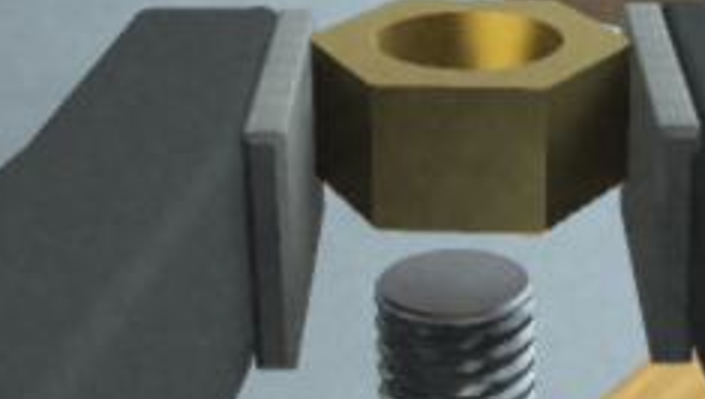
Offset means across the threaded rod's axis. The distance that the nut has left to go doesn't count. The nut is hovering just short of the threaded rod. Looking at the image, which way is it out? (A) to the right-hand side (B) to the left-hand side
A
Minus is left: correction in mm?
-1 mm
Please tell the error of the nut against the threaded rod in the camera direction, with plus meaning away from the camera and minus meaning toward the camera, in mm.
-2 mm
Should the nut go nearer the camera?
No
